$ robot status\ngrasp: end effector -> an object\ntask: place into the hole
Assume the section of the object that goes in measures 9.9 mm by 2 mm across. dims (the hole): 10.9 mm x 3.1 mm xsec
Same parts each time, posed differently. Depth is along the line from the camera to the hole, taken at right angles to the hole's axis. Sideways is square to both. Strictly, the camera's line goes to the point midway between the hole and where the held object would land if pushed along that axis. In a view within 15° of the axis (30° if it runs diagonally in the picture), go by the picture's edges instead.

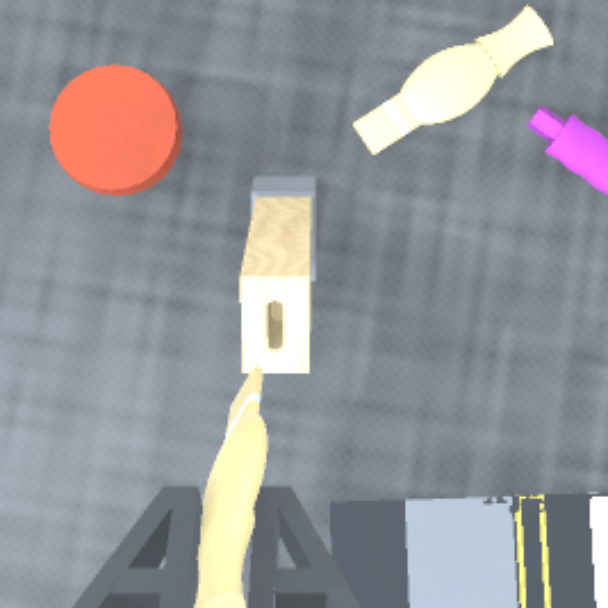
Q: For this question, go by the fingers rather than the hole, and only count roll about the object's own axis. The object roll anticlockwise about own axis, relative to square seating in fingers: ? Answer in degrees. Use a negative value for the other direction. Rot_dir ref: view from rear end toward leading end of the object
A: -28.5
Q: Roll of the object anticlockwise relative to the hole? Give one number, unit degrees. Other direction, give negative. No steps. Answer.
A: -28.5
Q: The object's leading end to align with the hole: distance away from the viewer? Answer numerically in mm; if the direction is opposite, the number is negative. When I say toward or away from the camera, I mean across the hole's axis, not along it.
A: 2
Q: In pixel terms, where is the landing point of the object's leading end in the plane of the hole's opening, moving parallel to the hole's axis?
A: [257, 316]
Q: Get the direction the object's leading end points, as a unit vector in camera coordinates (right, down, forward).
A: [0.00, -0.33, 0.94]

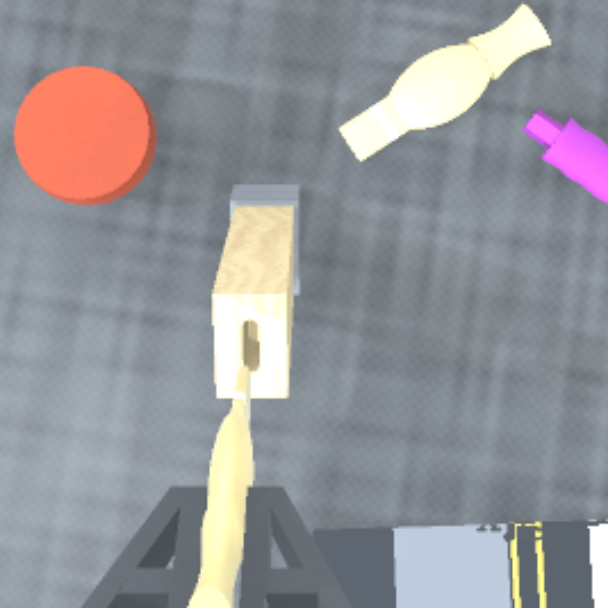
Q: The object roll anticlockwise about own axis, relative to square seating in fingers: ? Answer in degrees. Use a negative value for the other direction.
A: 0.0
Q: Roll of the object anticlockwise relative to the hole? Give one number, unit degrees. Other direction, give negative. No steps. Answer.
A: 0.0
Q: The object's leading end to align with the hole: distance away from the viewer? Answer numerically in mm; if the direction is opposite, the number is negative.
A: 0
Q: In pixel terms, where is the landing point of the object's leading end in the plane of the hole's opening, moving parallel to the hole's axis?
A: [250, 347]
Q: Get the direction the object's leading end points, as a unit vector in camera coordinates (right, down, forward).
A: [0.00, -0.33, 0.95]

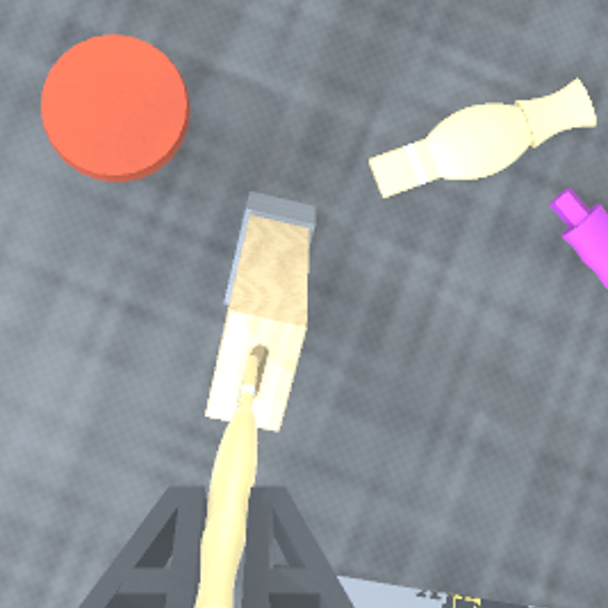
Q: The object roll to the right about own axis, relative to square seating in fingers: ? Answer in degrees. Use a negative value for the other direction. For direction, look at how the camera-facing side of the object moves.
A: 13.2
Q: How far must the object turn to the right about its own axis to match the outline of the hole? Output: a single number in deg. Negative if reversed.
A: 0.6
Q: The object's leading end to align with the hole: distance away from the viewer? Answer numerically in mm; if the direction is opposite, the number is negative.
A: 2
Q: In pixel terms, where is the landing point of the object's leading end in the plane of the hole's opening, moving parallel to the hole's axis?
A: [250, 360]
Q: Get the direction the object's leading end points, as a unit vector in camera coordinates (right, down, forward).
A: [0.02, -0.39, 0.92]

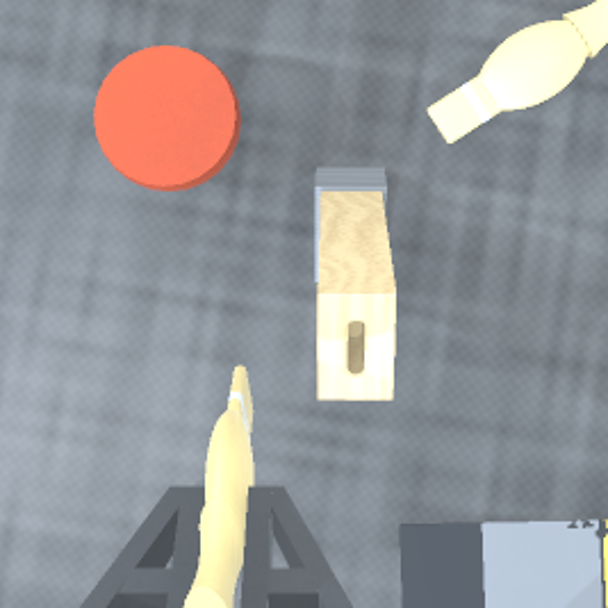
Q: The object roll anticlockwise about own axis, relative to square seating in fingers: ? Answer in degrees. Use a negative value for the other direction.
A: 7.8
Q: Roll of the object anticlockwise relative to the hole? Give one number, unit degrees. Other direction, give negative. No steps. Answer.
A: 7.8
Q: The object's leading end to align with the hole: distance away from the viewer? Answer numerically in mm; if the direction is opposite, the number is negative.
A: -4
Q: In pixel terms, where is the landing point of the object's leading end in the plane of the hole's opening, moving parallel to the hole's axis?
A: [248, 363]
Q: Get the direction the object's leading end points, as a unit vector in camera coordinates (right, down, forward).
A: [0.00, -0.33, 0.95]

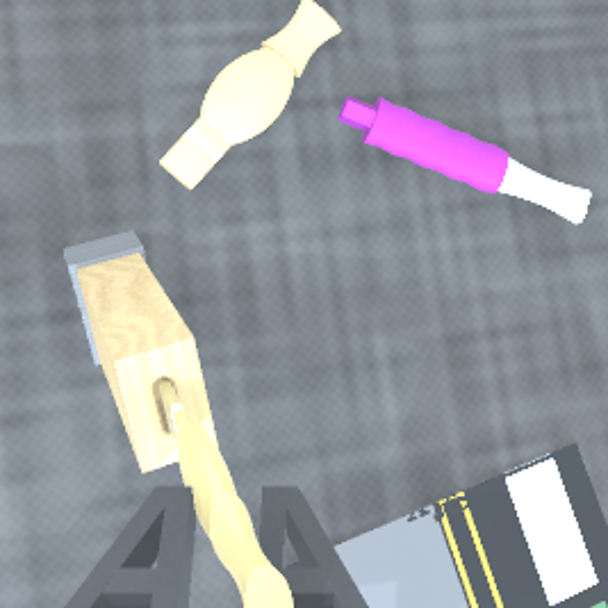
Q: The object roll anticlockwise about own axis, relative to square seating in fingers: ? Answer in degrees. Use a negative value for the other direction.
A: 9.7
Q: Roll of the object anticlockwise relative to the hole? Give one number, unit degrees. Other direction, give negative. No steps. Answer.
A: 0.0
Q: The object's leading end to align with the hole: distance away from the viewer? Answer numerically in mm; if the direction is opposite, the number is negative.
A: 0
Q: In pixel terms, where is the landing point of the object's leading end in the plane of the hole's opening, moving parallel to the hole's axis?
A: [169, 405]
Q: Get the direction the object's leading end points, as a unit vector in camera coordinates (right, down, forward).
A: [-0.35, -0.25, 0.90]

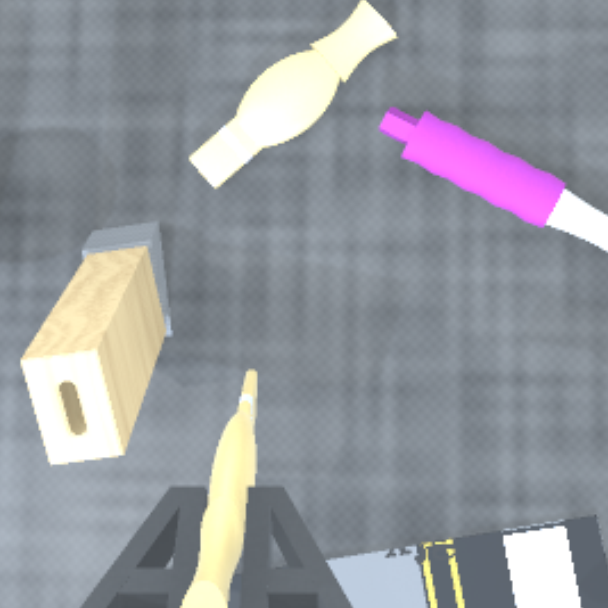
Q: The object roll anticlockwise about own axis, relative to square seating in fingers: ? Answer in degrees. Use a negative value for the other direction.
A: -3.4
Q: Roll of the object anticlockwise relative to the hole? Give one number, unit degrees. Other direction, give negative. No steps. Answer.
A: -12.3
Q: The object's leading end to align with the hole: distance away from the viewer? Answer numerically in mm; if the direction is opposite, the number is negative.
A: 15
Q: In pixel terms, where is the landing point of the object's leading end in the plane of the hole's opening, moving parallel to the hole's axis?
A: [252, 381]
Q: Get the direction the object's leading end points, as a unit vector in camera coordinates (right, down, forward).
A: [0.03, -0.30, 0.95]

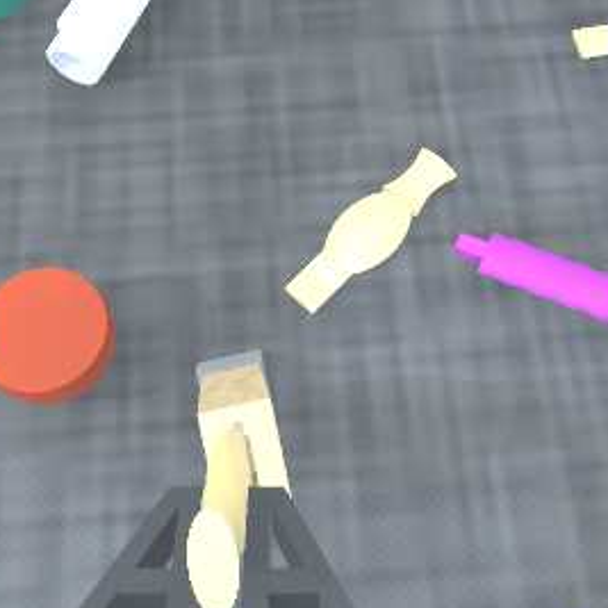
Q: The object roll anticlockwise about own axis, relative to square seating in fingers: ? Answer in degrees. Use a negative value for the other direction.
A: 6.6
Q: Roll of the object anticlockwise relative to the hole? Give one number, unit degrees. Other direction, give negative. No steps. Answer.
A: -5.5
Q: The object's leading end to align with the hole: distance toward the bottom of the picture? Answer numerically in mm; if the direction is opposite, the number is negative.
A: 5
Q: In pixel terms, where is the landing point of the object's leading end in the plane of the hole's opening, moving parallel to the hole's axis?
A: [239, 435]
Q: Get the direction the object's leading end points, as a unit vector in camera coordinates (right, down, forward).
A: [-0.02, 0.01, 1.00]

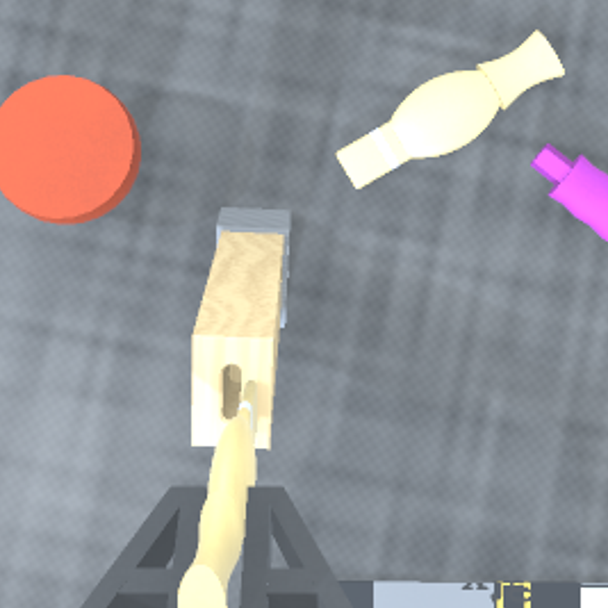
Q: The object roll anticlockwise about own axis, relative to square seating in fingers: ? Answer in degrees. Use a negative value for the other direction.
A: -0.1
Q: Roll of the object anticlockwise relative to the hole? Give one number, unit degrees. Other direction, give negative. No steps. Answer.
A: 2.9
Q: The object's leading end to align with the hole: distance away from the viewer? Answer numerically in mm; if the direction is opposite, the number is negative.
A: -1
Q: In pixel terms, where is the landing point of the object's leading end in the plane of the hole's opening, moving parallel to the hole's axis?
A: [251, 404]
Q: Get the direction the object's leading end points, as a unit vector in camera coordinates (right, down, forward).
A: [0.04, -0.23, 0.97]
